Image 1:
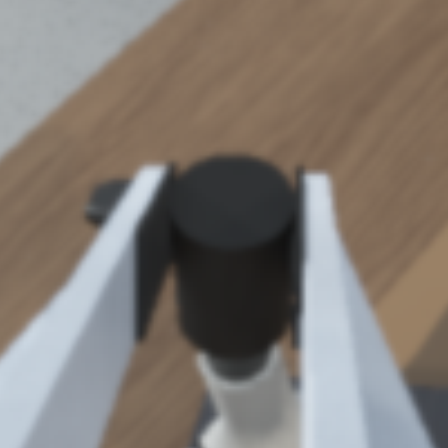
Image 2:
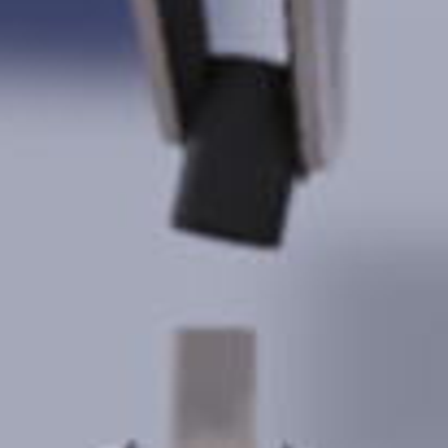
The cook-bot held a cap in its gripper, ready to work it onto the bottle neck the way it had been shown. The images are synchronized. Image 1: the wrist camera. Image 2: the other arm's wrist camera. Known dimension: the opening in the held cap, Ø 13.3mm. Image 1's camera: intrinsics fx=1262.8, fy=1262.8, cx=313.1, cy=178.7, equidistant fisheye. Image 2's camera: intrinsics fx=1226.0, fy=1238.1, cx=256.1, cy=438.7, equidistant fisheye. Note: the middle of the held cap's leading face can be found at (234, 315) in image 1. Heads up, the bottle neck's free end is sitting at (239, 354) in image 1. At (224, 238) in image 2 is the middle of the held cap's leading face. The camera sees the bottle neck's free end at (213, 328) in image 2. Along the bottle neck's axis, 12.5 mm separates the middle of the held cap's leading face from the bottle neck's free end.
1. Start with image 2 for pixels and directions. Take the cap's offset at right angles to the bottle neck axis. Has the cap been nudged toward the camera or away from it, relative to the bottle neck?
Toward it
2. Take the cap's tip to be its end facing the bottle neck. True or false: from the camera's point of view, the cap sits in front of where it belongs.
True
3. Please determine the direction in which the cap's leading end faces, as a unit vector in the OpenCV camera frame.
[-0.20, 0.98, 0.06]
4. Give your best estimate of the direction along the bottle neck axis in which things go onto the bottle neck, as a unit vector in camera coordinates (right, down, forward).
[-0.02, 1.00, 0.04]
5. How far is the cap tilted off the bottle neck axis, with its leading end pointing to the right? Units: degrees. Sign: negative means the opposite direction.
-10
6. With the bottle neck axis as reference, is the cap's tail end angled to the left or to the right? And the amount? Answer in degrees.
Right, 10 deg
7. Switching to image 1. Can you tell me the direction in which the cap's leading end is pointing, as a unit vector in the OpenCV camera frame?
[-0.04, 0.68, 0.73]
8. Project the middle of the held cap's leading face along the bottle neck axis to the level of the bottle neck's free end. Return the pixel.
(250, 362)
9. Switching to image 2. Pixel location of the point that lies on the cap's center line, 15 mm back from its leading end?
(246, 134)
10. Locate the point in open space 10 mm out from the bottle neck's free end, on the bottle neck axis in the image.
(215, 257)
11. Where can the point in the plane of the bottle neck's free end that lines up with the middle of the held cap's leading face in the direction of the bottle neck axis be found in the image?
(222, 327)
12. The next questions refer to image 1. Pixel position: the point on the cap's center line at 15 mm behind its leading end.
(232, 247)
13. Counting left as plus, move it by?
1.2 mm
